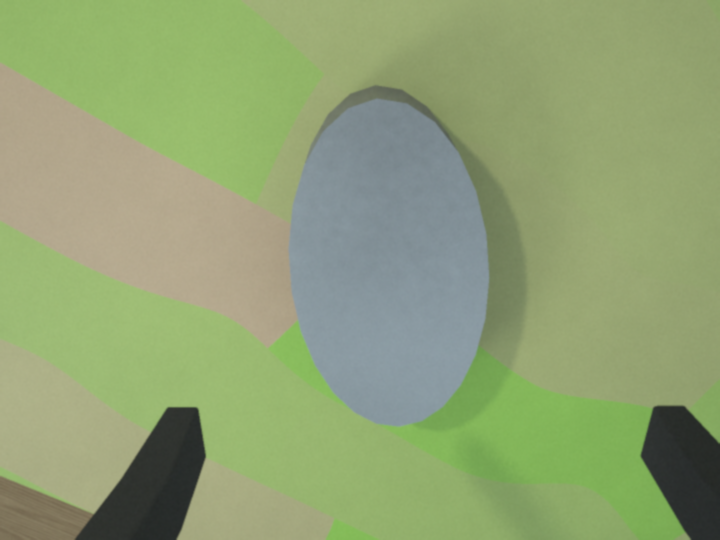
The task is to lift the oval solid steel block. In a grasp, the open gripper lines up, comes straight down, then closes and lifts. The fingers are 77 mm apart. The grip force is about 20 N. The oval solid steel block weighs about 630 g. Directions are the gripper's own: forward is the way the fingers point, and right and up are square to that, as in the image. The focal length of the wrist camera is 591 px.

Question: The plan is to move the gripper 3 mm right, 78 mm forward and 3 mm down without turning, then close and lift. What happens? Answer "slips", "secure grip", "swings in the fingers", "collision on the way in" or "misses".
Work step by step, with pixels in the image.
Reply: Open fingertips: (279, 258) and (541, 257)
Their height above the table: 3 mm
Way in: clear.
The fingers overlap it by 17 mm from their tips.
Width at the pads: 52 mm
Once gripped, the pads press on it head-on.
Weight: about 630 g
Center of mass: (388, 268), 0 mm horizontally from the middle of where it's gripped
The pads can hold that.
Answer: secure grip

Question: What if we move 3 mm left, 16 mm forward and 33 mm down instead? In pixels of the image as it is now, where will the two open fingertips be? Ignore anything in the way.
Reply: (226, 498) and (573, 497)

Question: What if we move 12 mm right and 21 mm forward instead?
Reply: (285, 363) and (661, 362)

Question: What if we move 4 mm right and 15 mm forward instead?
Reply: (240, 380) and (633, 379)

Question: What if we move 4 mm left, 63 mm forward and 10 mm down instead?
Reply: (247, 306) and (526, 305)

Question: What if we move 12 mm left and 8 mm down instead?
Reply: (142, 467) and (570, 467)

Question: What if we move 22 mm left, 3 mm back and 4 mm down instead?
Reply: (72, 463) and (518, 463)

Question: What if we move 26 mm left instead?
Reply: (51, 433) and (493, 432)

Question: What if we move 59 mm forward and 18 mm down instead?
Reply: (263, 338) and (541, 337)
